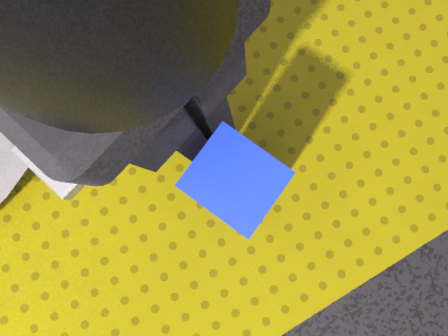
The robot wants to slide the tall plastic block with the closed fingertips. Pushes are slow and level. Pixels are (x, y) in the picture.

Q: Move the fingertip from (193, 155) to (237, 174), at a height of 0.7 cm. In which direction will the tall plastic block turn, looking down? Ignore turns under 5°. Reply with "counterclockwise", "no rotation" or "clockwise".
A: clockwise
